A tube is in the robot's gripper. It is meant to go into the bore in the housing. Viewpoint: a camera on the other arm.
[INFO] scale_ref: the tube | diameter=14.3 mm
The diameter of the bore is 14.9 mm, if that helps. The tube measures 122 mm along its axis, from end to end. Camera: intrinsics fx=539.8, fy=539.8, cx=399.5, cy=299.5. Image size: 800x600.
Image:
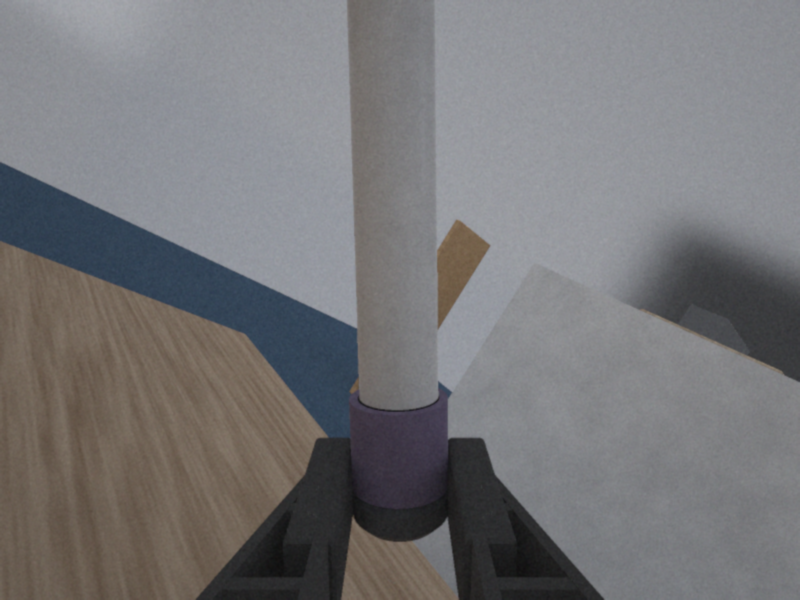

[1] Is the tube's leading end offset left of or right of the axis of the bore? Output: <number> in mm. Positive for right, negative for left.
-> 0.1

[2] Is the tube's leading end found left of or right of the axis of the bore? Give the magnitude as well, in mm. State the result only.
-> Right, 0.1 mm

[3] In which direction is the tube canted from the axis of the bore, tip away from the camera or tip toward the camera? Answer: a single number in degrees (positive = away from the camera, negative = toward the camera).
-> 0

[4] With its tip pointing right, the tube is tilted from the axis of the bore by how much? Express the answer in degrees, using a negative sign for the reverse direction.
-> 0

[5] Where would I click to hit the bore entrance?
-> (398, 397)

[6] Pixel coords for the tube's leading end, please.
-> (398, 395)

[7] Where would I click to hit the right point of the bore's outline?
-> (439, 396)

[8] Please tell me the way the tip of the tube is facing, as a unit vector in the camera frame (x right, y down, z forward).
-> [0.02, 0.99, 0.16]

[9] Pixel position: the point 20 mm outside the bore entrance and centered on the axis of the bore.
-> (396, 287)

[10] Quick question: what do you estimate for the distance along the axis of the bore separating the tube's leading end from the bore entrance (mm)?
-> 0.2 mm

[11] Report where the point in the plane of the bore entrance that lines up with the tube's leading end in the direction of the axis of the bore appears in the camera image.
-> (398, 396)

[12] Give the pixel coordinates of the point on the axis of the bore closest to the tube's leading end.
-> (398, 396)

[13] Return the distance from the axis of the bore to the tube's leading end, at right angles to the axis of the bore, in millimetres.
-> 0.2 mm
